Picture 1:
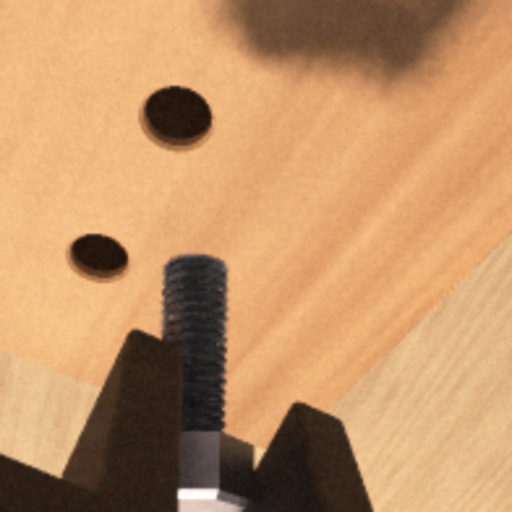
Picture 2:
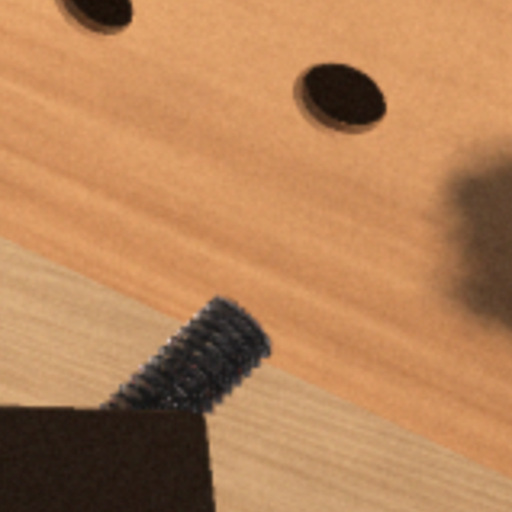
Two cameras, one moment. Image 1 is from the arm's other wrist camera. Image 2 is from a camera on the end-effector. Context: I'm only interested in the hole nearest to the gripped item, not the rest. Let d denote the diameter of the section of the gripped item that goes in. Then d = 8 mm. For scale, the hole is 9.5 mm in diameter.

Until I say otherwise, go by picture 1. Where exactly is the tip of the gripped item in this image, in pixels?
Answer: (195, 266)

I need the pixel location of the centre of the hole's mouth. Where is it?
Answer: (177, 119)

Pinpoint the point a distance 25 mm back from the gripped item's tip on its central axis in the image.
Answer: (190, 470)

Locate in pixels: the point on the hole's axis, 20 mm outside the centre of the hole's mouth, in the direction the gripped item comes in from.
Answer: (158, 216)

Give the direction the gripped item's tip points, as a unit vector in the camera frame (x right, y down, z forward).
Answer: [0.03, -0.96, 0.26]

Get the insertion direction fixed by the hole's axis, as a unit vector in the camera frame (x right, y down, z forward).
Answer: [0.11, -0.80, 0.59]

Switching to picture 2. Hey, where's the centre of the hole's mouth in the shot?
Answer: (340, 102)

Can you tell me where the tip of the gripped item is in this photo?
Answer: (243, 324)

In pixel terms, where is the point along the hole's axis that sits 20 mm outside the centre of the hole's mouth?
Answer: (267, 228)

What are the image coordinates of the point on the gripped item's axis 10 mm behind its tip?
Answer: (170, 394)

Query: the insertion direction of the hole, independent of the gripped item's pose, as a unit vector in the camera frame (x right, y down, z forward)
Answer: [0.48, -0.65, 0.58]

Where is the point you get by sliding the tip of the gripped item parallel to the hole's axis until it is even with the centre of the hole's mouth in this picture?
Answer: (346, 142)

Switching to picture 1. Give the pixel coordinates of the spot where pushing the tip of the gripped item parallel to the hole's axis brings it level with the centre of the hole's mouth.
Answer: (216, 124)

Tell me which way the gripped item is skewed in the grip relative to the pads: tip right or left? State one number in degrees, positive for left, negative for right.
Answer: 18.1

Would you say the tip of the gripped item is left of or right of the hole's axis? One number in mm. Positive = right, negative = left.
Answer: 5.4

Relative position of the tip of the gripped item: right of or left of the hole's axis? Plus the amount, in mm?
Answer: Right, 5.4 mm

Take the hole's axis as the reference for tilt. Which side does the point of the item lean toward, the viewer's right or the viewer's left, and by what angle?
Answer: The viewer's left, 7.1°

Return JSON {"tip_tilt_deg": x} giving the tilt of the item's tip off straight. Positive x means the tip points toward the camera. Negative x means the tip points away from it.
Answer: {"tip_tilt_deg": 20.8}

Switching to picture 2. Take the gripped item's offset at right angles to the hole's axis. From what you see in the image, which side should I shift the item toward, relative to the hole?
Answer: The left

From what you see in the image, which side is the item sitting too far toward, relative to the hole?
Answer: The right
